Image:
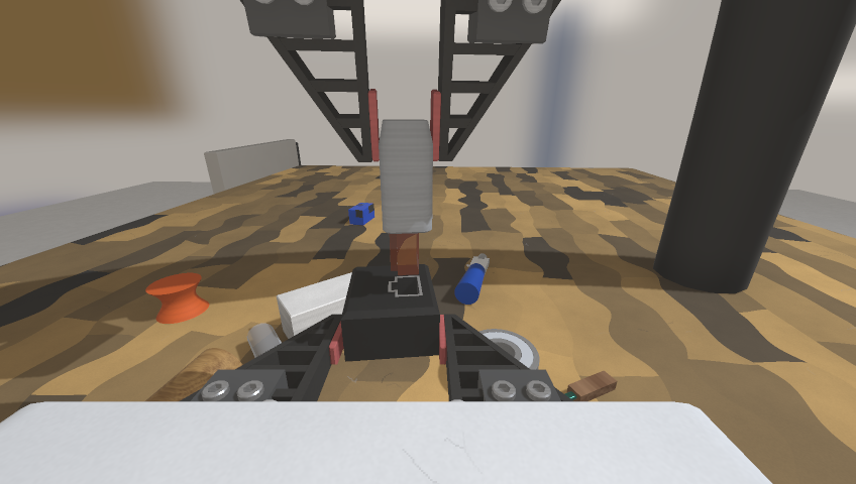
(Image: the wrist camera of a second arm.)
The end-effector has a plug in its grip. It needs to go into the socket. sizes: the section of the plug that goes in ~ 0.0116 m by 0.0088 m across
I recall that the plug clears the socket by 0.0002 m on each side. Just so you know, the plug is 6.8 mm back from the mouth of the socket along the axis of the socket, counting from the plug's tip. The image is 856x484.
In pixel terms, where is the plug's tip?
(407, 267)
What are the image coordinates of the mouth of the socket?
(407, 285)
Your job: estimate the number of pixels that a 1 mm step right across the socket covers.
3.0
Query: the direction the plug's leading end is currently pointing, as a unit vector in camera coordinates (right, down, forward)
[0.00, 0.93, 0.37]
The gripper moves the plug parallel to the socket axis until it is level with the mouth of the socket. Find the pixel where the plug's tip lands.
(407, 285)
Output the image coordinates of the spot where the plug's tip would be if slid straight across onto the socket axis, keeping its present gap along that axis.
(407, 267)
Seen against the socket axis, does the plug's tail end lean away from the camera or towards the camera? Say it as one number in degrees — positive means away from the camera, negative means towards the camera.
0
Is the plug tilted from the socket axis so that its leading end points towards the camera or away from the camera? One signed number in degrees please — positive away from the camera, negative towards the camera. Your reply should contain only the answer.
0
